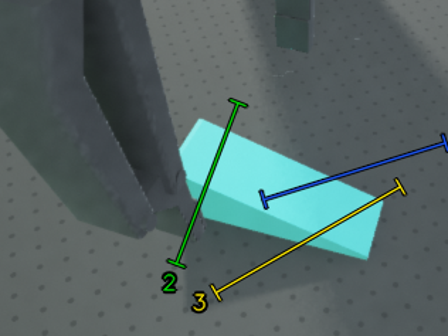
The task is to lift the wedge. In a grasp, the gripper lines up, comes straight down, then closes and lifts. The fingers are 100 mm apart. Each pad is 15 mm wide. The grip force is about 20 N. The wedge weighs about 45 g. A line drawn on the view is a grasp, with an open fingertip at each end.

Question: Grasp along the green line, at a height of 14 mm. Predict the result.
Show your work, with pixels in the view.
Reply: Open fingertips: [176, 263] and [238, 102]
Way in: clear.
The fingers overlap it by 15 mm from their tips.
Width at the pads: 34 mm
Once gripped, the pads press on it about 5° from head-on.
Weight: about 45 g
Center of mass: [257, 189], 23 mm horizontally from the middle of where it's gripped
The pads can hold that.
Answer: It's held firmly, and lifts cleanly.
